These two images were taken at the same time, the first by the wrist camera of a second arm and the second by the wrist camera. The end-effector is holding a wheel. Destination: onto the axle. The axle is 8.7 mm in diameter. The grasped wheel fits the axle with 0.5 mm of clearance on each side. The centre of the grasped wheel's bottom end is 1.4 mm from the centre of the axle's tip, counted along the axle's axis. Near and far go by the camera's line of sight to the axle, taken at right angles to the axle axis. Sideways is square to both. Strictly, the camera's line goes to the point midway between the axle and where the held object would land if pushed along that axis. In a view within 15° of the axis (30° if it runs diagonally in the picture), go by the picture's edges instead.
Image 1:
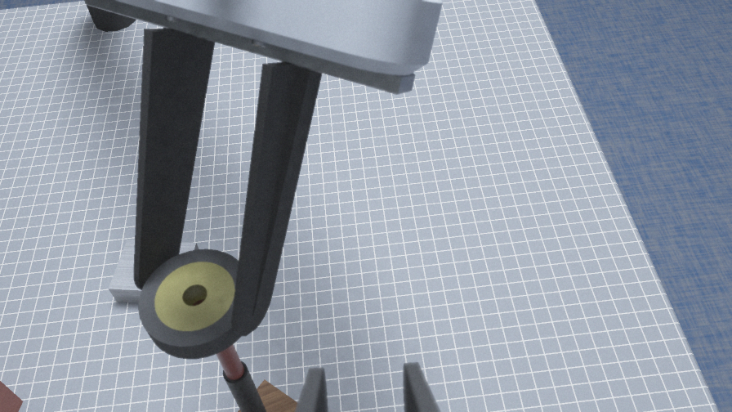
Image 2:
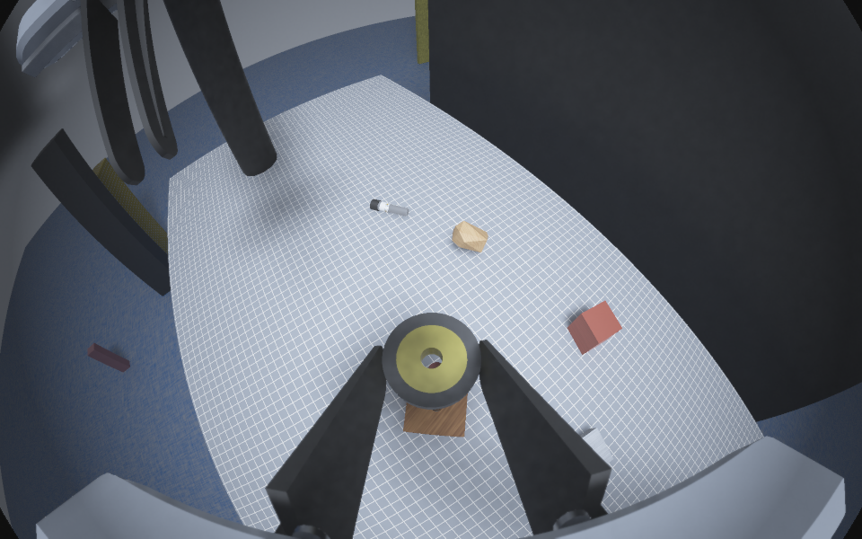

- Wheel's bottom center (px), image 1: (201, 309)
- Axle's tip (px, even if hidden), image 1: (202, 303)
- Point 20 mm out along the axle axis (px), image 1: (189, 276)
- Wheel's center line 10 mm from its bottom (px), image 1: (195, 296)
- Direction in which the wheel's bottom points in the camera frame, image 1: [0.06, 0.63, 0.77]
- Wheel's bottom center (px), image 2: (431, 364)
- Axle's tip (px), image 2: (437, 370)
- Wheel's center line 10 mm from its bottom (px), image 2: (431, 358)
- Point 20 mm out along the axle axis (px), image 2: (437, 360)
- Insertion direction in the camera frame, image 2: [0.02, 0.52, 0.85]
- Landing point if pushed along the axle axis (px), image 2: (432, 364)
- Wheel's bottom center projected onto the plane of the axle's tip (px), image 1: (202, 311)
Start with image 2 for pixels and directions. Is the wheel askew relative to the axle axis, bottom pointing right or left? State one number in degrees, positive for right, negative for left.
0.0
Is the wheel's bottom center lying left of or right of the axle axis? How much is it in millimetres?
Left, 2.3 mm
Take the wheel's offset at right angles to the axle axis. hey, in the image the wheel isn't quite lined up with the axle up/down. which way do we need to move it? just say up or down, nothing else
down
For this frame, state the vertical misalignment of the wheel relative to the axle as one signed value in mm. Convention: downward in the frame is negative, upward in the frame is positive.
+3.0 mm
